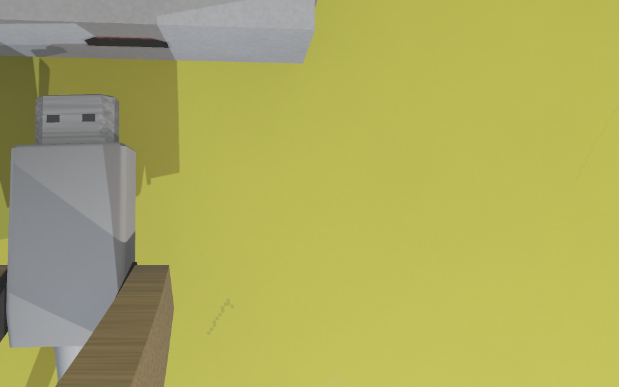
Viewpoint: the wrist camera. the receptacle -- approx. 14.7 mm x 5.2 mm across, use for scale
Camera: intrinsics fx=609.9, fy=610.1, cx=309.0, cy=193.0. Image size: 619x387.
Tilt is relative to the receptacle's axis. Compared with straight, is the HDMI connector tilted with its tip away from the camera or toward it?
It's tilted with its tip away from the camera.

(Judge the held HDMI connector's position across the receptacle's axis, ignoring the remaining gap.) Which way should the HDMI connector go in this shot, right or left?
It should go right.
